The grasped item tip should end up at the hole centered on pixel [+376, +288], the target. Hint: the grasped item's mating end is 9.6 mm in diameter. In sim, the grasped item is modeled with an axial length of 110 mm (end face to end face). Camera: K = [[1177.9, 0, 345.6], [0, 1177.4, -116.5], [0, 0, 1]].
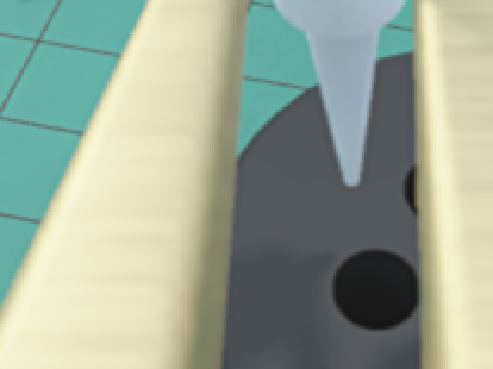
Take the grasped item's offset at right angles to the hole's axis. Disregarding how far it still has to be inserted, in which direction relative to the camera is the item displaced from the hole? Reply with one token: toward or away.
away

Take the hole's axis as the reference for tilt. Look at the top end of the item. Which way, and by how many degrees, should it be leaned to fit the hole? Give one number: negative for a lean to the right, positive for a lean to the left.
-3°

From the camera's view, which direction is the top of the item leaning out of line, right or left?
Left

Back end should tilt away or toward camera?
away

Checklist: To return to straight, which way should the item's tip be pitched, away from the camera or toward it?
The tip should be pitched 5° toward the camera.

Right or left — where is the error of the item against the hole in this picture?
Left
